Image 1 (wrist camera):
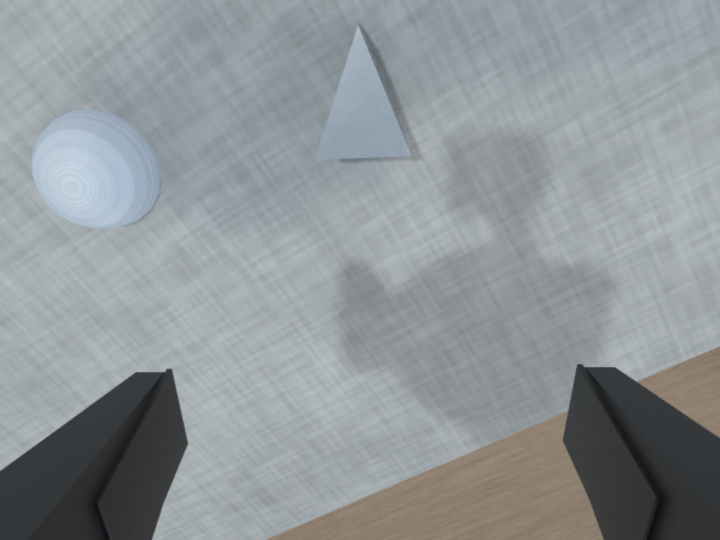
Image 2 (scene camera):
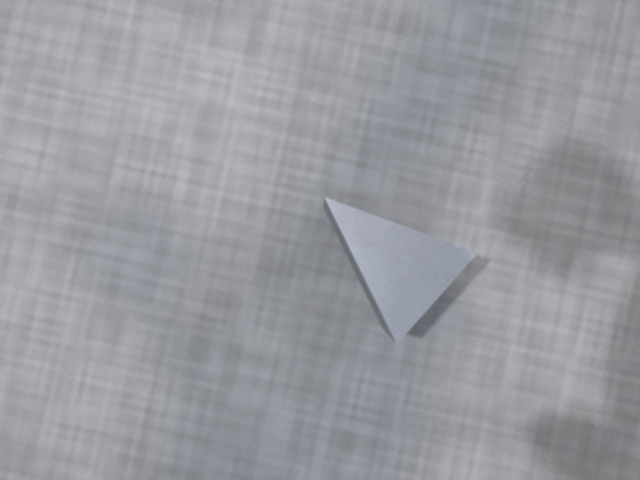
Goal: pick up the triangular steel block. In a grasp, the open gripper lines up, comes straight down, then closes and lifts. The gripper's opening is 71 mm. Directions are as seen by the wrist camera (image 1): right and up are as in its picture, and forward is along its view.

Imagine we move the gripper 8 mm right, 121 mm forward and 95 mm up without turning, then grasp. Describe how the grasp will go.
It's held firmly, and lifts cleanly.

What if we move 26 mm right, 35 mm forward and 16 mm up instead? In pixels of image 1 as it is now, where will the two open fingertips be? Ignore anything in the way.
(333, 305) and (620, 301)

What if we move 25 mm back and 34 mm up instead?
(120, 209) and (641, 199)
